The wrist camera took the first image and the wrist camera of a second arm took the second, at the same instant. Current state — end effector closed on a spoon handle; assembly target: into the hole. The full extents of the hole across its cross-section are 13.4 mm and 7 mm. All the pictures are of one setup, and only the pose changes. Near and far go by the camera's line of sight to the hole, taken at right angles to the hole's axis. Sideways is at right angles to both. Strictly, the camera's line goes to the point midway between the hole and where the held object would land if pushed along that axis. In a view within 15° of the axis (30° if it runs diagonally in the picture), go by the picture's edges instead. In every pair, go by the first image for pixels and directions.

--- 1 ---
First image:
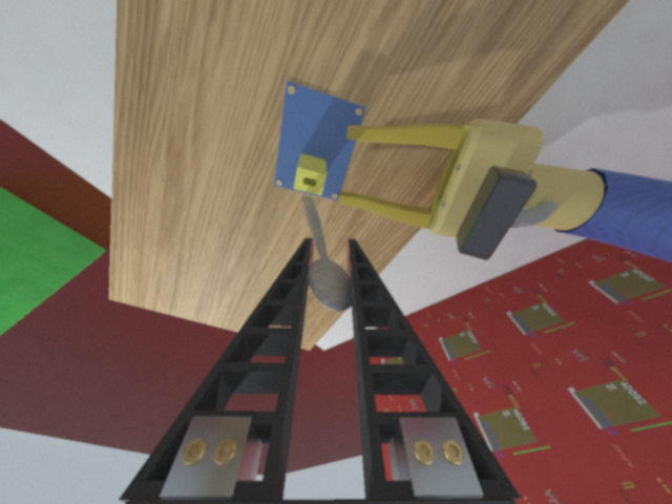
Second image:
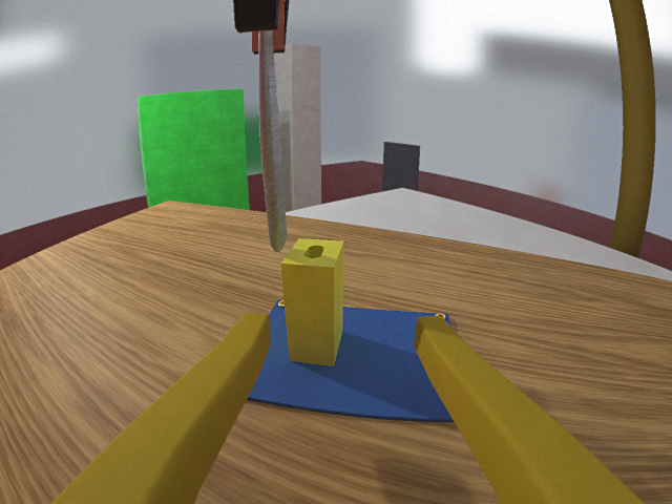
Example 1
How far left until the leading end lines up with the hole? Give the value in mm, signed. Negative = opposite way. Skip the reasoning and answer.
-1.2

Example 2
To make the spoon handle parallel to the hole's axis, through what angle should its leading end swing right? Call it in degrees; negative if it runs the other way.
9

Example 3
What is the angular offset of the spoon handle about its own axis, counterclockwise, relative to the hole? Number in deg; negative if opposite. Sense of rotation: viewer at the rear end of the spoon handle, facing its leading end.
-3
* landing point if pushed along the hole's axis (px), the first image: (307, 196)
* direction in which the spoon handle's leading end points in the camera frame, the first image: [-0.22, -0.60, 0.77]

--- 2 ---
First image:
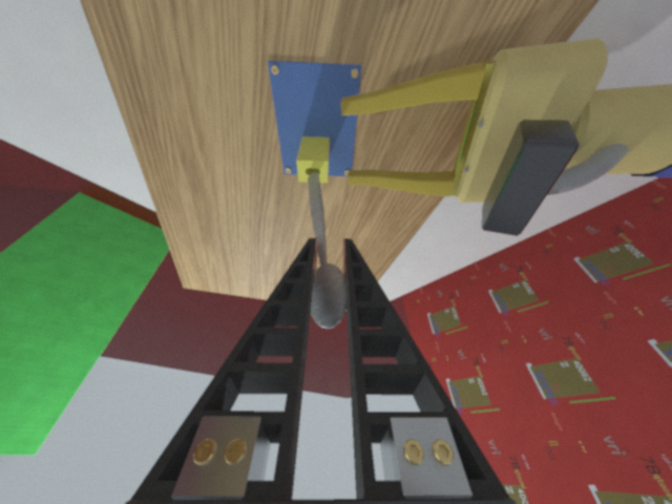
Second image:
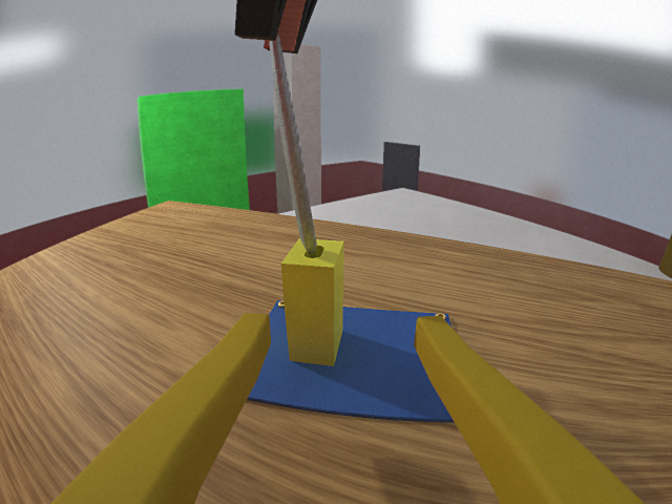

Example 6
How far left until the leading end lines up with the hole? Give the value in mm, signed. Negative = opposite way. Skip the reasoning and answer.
0.4

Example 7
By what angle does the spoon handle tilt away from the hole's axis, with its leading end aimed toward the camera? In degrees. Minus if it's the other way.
5

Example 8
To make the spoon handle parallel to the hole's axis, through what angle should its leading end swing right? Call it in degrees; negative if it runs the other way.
9

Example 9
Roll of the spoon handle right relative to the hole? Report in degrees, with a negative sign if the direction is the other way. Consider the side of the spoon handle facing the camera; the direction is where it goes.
-30
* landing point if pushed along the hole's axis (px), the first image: (312, 173)
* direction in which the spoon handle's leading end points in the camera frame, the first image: [-0.13, -0.81, 0.57]

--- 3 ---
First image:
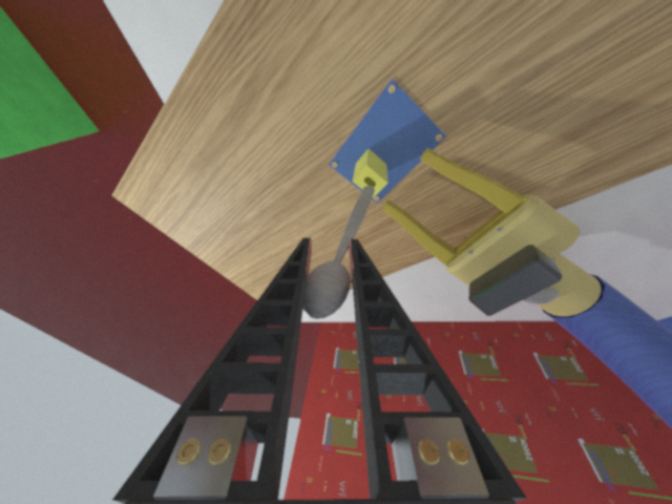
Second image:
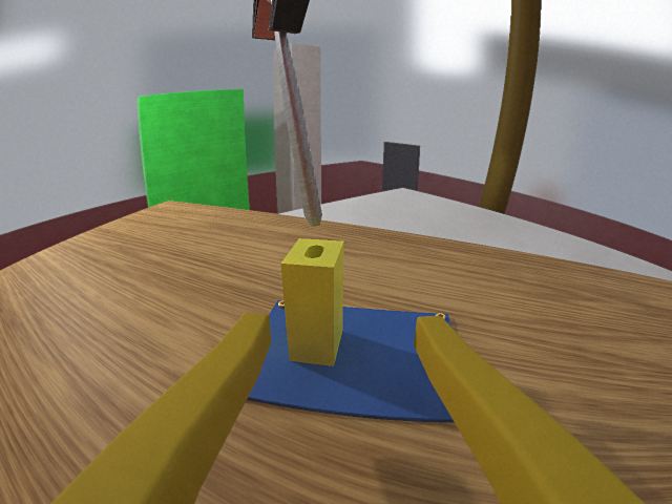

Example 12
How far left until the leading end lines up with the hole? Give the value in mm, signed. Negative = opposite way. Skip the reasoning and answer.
0.2

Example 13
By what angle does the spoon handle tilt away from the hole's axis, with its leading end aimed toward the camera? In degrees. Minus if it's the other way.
5

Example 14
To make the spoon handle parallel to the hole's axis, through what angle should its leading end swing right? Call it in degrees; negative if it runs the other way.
-11

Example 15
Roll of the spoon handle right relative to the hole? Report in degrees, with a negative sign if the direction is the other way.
-35
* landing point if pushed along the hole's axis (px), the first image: (370, 182)
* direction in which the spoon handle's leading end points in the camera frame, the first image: [0.32, -0.69, 0.65]

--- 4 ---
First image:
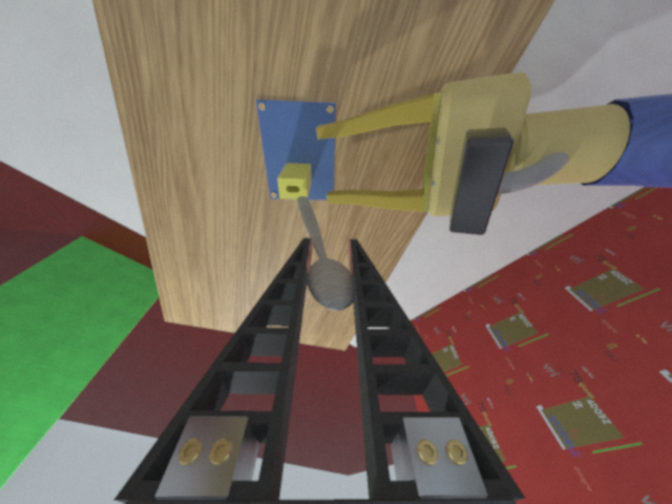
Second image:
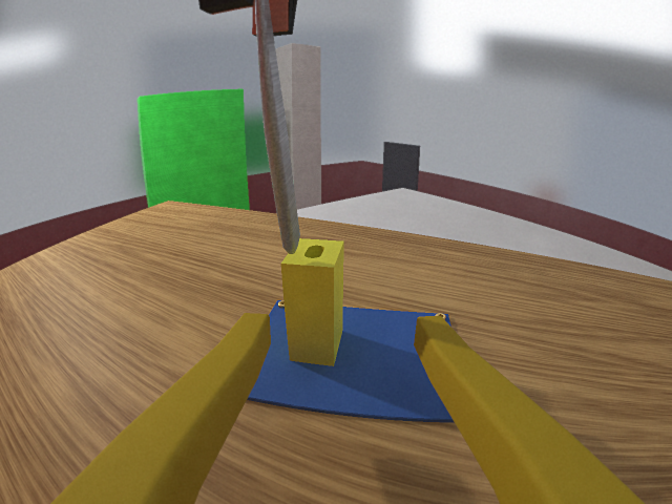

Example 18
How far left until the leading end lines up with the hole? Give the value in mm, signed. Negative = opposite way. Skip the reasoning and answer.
10.6

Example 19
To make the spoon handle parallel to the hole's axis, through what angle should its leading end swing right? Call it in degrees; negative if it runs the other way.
14

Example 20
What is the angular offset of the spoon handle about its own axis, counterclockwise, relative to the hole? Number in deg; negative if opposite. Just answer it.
-1
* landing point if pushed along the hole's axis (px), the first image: (302, 195)
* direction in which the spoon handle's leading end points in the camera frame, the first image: [-0.26, -0.59, 0.76]
